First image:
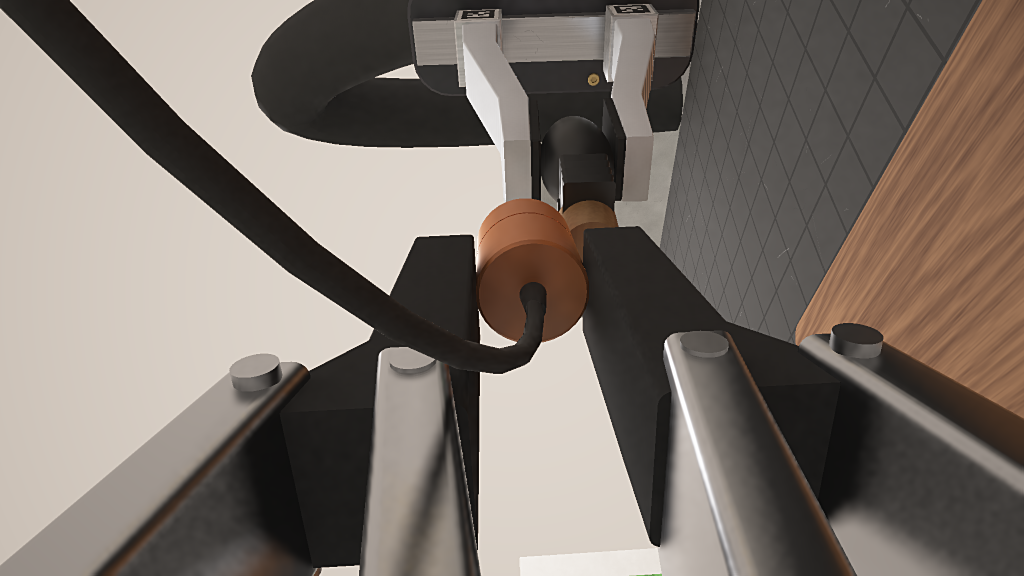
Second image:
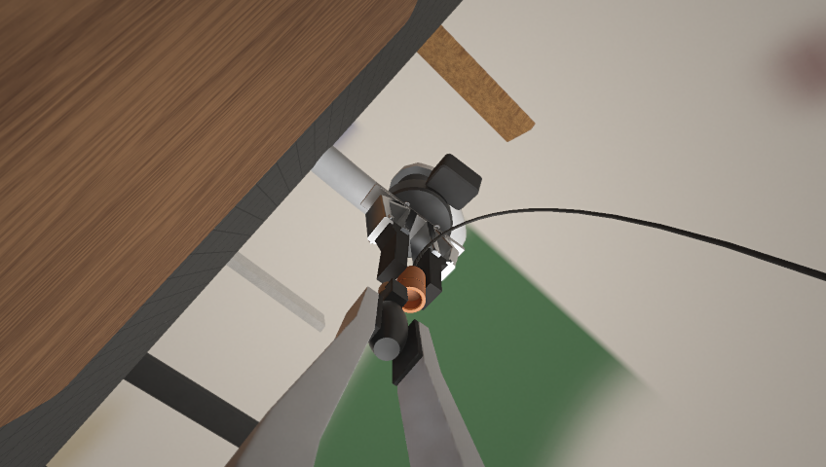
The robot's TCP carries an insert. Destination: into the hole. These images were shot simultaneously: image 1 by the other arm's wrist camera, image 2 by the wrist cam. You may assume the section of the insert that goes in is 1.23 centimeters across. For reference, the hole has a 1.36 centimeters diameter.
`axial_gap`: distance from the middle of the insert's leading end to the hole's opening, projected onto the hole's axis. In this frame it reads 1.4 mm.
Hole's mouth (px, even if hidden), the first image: [524, 244]
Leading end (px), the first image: [591, 247]
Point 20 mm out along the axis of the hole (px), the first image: [518, 214]
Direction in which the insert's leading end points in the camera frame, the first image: [0.00, 0.58, -0.81]
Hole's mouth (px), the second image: [409, 300]
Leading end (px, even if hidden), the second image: [388, 291]
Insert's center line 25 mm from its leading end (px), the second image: [388, 311]
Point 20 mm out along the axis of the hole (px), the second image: [408, 323]
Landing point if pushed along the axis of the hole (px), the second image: [389, 289]
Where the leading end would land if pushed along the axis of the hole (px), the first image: [592, 250]
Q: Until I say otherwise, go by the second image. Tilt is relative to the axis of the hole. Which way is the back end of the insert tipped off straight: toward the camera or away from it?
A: The back end is tipped toward the camera.
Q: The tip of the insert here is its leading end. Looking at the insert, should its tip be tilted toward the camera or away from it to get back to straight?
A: toward
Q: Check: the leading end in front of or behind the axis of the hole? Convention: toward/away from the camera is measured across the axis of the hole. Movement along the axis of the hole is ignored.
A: In front
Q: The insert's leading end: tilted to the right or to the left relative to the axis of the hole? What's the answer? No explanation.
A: Left
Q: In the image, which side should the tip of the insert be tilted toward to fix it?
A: Right
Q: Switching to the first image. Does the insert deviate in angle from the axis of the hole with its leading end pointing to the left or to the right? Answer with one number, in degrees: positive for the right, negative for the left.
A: -6
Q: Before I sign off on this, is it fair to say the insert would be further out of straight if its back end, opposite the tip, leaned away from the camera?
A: No
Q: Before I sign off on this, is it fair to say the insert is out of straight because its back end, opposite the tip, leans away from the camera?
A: No
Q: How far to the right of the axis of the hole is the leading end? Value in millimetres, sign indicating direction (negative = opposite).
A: +12
